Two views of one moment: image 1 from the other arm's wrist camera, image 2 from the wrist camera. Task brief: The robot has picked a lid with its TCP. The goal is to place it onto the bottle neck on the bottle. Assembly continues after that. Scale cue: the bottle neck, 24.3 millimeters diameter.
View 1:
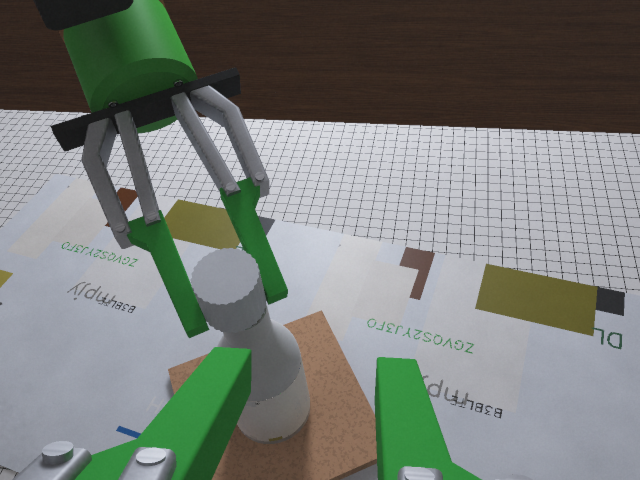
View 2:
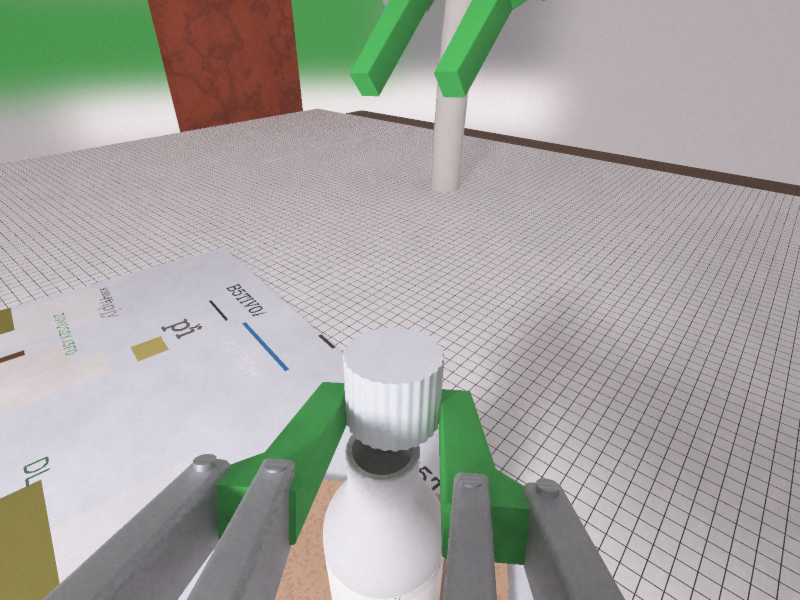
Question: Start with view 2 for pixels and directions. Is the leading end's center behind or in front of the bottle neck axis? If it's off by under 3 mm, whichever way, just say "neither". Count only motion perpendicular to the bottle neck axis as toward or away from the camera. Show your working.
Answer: View 2: leading end at (392, 416), bottle neck at (382, 448)
View 1: leading end at (234, 304), bottle neck at (241, 309)
Let g be the gap along the axis, d the offset away from view 2's camera, and s the offset to the right in view 2
s ≈ 3.5 mm
In view 2 it looks 9.7 mm out along the axis: 0.63 g + 0.78 d - 0.01 s = 9.7
In view 1 it looks 3.1 mm out along the axis: 0.62 g - 0.76 d - 0.17 s = 3.1
Solving: g = 10.7 mm, d = 3.9 mm
Final answer: behind
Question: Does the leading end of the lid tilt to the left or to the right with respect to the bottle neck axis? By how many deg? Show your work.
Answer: Leading end at (392, 416)
20 mm back along its center line: (393, 364)
If it were straight, that would be at (392, 368)
The difference has a component of 1.1 px to the right
At about 3.37 px/mm, that's 1.1 / 3.37 = 0.3 mm
Its rear end leans asin(0.3 / 20) = 1° that way, so its leading end points to the left
Final answer: 1° left
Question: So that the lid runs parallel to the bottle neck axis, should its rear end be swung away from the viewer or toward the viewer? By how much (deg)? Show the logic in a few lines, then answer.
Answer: If it were straight, the lid would be seen about 43° from end-on
It's seen about 48° from end-on
Its rear end leans 48 - 43 = 5° away from the viewer, so its leading end points toward the viewer
Final answer: 5° toward
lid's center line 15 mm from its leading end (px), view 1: (228, 286)
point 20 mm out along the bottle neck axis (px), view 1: (233, 283)
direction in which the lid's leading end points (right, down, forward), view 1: [0.05, 0.61, 0.79]
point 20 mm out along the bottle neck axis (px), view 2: (381, 404)
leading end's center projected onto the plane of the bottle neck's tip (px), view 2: (393, 438)
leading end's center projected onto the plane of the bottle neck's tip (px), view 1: (238, 318)
